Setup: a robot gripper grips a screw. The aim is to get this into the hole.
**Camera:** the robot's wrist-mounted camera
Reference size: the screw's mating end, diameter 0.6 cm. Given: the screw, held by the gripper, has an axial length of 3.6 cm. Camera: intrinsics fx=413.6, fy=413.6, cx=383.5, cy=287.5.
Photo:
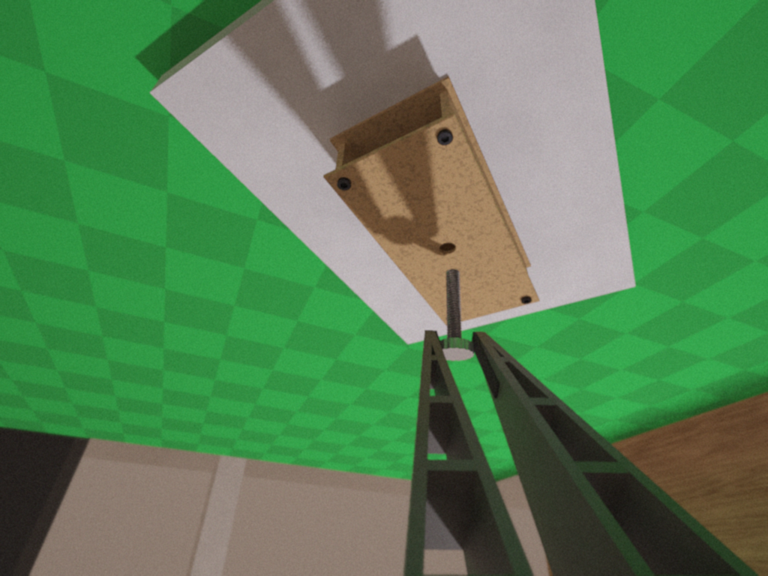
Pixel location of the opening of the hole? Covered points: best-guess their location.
[447, 248]
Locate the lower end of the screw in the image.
[452, 271]
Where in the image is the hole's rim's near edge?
[447, 242]
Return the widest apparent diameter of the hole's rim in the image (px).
17 px
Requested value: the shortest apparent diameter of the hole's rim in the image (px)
11 px
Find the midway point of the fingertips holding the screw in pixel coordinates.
[454, 337]
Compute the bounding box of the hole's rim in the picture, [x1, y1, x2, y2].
[439, 242, 456, 254]
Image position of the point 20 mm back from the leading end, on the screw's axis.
[453, 315]
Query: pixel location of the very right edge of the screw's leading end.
[459, 271]
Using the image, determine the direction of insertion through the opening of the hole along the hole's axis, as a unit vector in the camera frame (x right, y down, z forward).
[0.02, -0.80, 0.60]
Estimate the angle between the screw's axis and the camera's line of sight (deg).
59°
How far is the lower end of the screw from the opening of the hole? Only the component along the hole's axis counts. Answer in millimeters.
8.1 mm
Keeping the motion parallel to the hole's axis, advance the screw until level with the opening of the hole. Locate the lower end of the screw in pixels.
[451, 257]
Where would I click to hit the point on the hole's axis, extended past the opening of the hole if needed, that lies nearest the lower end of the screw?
[449, 262]
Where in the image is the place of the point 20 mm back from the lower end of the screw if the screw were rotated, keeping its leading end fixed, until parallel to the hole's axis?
[456, 311]
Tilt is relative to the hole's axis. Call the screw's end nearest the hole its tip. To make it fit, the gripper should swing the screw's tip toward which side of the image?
Left
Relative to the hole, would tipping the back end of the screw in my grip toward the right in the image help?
Yes
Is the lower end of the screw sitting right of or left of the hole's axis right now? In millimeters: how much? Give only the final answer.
right, 1.2 mm
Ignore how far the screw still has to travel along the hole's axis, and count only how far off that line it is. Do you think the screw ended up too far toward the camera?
No
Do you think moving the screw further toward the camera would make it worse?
No
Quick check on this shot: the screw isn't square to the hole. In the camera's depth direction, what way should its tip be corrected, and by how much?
Away from the camera, 8°
